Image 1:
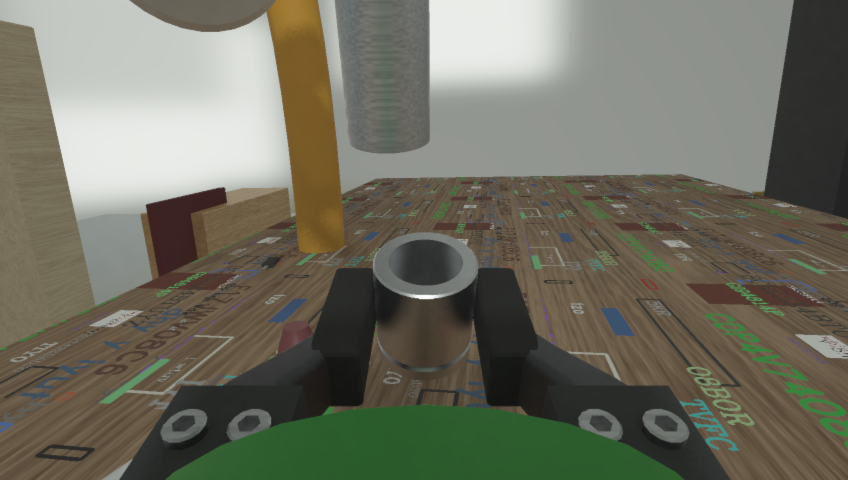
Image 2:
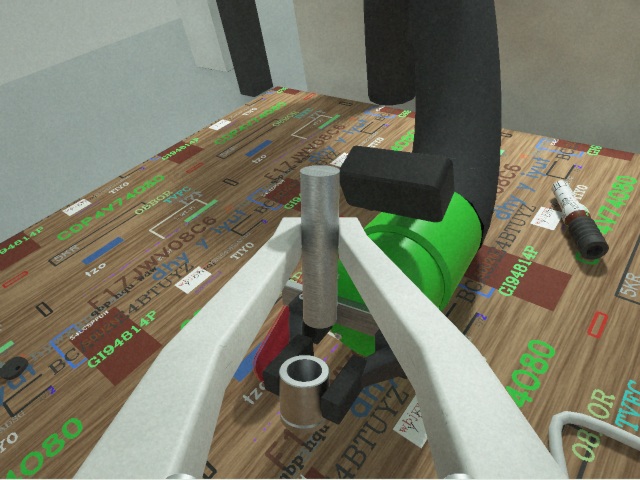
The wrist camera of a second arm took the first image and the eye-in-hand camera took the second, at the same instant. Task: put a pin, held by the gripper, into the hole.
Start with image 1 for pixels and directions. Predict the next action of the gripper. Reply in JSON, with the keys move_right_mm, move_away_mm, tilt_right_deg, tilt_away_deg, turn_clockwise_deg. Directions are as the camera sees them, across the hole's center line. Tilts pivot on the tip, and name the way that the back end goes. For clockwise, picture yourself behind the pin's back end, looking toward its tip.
{"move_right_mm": 6.7, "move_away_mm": 1.3, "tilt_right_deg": 1, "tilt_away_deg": -4, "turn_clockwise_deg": 0}
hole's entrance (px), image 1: [425, 261]
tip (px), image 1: [389, 139]
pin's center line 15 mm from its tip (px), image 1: [384, 45]
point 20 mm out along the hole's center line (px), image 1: [427, 175]
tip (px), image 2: [320, 318]
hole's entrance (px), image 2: [304, 370]
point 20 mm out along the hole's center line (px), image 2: [304, 331]
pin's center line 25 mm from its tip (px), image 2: [320, 264]
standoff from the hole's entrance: 28 mm
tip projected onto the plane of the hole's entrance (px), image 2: [319, 373]
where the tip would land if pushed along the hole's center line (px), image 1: [393, 265]

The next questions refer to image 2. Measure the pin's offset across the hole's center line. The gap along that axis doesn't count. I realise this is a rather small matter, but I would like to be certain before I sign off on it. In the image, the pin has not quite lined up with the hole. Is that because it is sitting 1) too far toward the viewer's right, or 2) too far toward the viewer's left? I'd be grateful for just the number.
1

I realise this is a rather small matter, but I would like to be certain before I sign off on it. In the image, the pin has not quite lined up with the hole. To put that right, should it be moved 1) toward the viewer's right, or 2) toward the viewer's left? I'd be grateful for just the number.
2
